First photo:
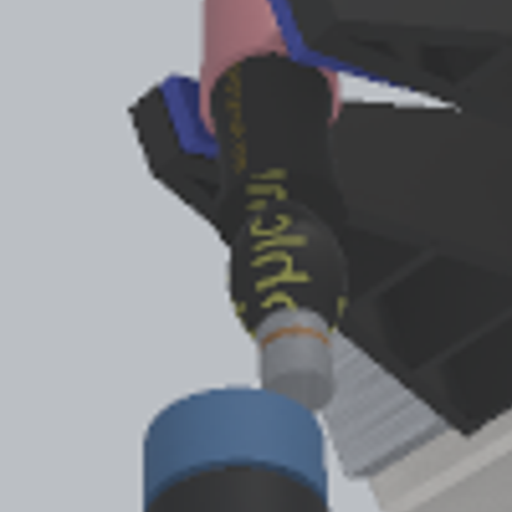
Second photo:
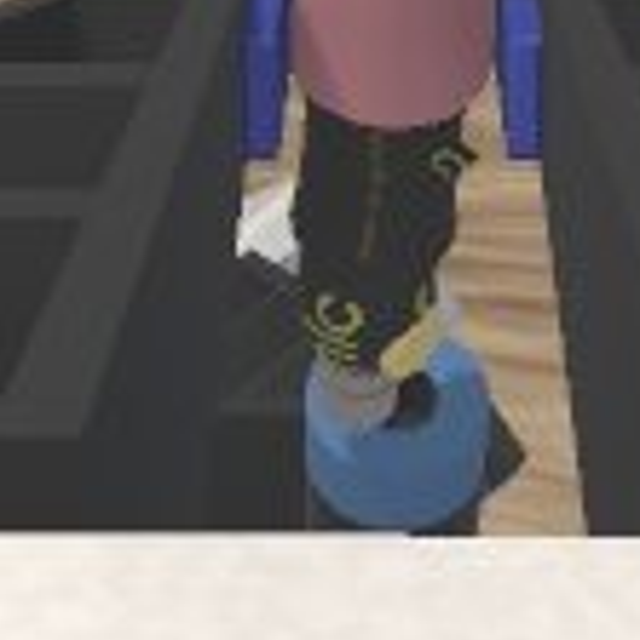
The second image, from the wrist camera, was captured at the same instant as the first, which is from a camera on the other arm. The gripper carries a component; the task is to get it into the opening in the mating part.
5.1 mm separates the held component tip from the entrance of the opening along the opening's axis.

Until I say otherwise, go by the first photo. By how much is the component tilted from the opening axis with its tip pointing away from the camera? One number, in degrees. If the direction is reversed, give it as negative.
-2

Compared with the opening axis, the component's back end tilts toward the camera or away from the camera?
away
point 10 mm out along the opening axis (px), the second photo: (402, 311)
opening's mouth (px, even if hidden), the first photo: (234, 444)
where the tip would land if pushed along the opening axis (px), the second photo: (354, 441)
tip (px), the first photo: (298, 393)
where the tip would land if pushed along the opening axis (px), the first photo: (301, 445)
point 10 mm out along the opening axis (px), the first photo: (231, 345)

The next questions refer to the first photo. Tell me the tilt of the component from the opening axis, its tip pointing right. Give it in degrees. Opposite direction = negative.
2

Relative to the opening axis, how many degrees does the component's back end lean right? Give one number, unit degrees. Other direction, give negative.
-2
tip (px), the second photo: (355, 398)

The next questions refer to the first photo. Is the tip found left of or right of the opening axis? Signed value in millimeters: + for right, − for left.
5
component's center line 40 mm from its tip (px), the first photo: (267, 66)
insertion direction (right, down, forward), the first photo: [0.01, 0.76, -0.65]
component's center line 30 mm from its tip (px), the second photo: (384, 109)
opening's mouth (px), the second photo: (397, 397)

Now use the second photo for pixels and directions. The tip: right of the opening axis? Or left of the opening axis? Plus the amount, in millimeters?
left, 3 mm
